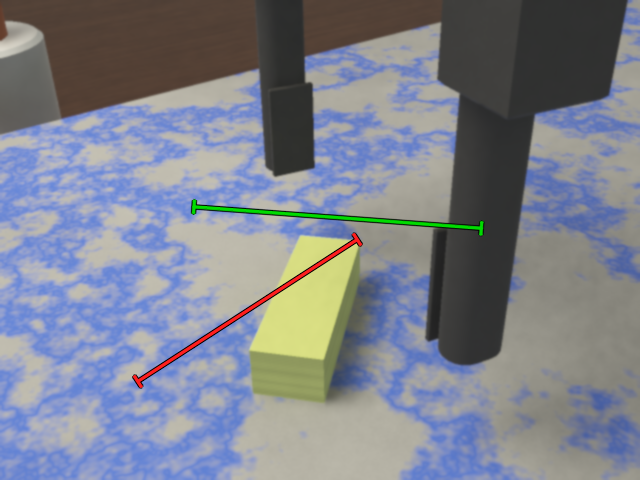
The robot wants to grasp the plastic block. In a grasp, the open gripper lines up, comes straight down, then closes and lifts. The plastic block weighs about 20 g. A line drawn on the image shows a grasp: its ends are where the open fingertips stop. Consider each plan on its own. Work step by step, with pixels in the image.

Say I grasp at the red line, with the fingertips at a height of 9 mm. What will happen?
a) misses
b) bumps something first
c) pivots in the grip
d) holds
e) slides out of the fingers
Open fingertips: [137, 381] and [357, 239]
Way in: clear.
The fingers overlap it by 7 mm from their tips.
They meet a corner or a slope.
That's too steep for friction to hold.
Answer: e

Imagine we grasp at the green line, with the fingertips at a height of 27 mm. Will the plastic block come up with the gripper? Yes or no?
Open fingertips: [194, 206] and [481, 228]
Way in: clear.
Between the pads: nothing. They close 10 mm short of it.
Answer: No
